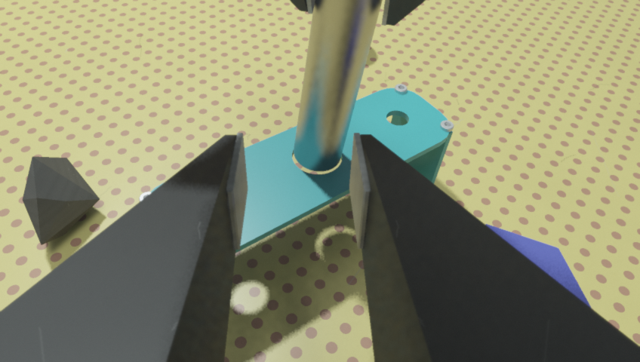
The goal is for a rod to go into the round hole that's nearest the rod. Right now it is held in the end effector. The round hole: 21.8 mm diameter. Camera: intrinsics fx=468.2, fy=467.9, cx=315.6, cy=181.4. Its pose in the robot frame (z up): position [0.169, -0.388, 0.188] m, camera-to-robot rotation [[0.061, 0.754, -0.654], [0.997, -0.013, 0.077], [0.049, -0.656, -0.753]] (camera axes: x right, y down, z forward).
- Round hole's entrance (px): (317, 155)
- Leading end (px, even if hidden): (317, 154)
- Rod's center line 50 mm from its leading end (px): (335, 60)
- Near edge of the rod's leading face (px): (315, 171)
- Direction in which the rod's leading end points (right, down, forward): [-0.13, 0.61, 0.78]
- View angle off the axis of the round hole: 44°
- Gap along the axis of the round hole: 1.1 mm
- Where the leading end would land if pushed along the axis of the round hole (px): (316, 156)
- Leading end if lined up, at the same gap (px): (317, 153)

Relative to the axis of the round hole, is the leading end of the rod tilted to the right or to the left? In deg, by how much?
Left, 5°

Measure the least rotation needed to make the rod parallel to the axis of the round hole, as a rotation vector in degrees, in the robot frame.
[4, -3, 0]

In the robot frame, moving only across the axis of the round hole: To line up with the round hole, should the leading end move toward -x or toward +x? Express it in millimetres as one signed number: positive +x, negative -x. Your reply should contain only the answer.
-0.4

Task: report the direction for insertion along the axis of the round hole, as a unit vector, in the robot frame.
[0.00, 0.00, -1.00]

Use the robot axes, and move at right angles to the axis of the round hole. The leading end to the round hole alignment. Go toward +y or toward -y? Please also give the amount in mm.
+y, 0.1 mm

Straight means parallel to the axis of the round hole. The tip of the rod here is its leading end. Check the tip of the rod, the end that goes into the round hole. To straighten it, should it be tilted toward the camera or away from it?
Toward the camera

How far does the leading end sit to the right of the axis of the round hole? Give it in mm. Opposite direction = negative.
-0.1
